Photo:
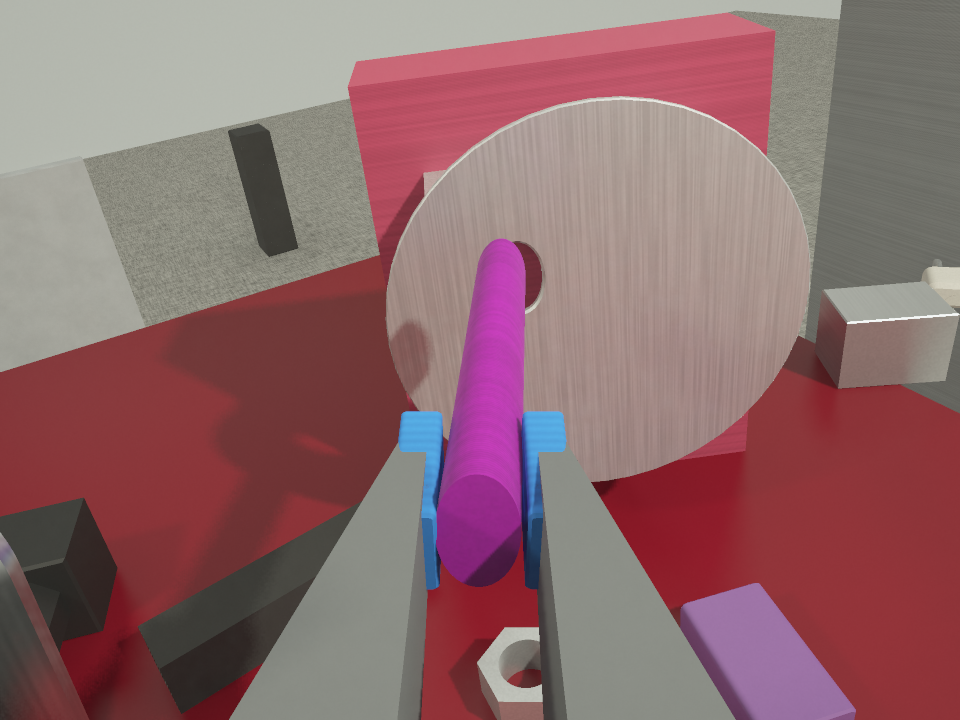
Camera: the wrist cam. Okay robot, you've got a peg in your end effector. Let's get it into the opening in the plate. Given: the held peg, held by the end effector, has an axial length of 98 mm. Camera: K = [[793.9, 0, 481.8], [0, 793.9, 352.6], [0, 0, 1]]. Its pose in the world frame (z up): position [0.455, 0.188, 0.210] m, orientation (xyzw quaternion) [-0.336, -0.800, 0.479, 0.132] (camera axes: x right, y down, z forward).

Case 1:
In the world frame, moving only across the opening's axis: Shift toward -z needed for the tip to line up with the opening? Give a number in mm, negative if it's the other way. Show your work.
Move to the right ≈ 4.4 mm, along [-0.79, 0.60, 0.13]
Move further from the camera ≈ 14.2 mm, along [-0.11, 0.08, -0.99]
z: 4.4 × 0.13 + 14.2 × -0.99 = -13.5 mm
Answer: 13.5
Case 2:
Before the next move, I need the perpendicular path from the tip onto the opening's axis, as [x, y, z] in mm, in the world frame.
[-5.0, 3.8, -13.5]
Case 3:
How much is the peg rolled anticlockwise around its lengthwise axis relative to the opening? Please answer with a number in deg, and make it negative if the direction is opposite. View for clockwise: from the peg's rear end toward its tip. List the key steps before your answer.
Across its tip, its midline runs from (476, 276) to (525, 277)
Matched to the opening, that would run from (476, 278) to (525, 274)
So it's rolled about 7° clockwise
Answer: -7
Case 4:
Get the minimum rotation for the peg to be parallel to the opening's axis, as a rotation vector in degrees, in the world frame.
[-3, 2, 7]
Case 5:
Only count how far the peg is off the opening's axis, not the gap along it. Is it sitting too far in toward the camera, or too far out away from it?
Too far in toward the camera
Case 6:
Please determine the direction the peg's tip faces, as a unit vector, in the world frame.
[-0.70, -0.71, -0.07]
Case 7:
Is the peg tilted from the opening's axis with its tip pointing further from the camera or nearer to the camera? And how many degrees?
further, 5°
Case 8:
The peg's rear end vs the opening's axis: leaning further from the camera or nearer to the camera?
nearer
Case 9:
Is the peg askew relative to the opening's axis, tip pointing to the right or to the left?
right
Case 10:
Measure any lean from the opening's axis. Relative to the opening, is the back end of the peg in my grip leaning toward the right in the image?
No
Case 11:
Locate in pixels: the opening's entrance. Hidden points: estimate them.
(518, 278)
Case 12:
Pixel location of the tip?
(501, 276)
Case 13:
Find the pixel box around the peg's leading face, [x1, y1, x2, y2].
[476, 238, 525, 312]
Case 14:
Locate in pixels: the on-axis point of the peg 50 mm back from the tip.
(492, 371)
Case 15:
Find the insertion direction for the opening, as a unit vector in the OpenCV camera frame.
[-0.08, -0.50, 0.86]
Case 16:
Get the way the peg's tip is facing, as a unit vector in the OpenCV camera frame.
[0.05, -0.45, 0.89]
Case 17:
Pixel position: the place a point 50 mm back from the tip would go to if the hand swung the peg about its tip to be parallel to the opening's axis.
(525, 382)
